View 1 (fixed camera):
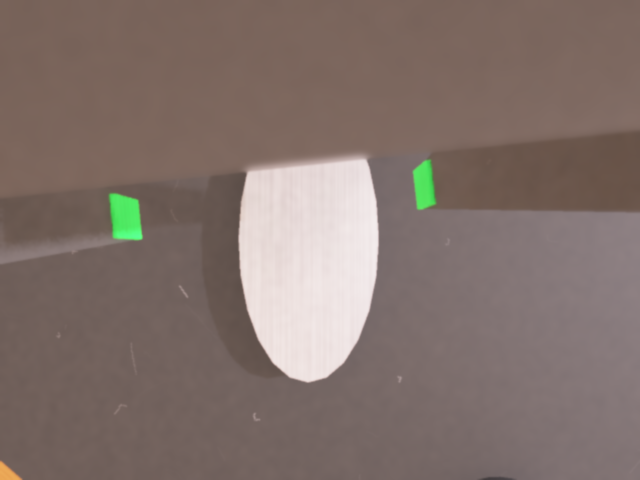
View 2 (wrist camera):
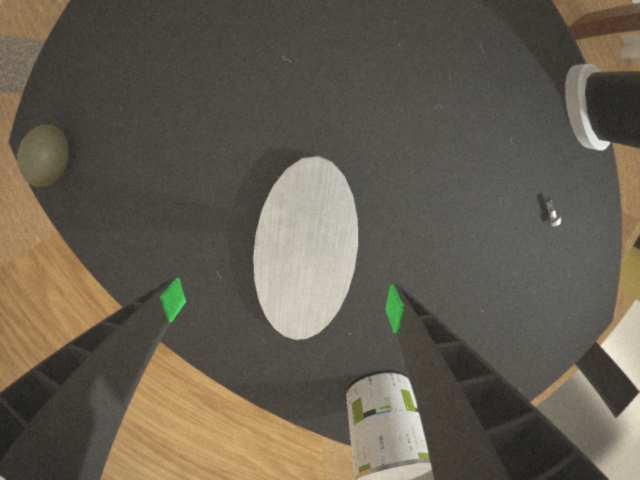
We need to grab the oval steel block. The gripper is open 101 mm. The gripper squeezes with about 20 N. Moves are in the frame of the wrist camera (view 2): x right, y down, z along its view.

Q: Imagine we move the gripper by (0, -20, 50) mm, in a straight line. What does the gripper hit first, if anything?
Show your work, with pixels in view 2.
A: Path of the gripper's tip: (279, 296) to (290, 249)
Height above the table: 72 mm to 19 mm
Nothing is in the way.
Answer: Nothing
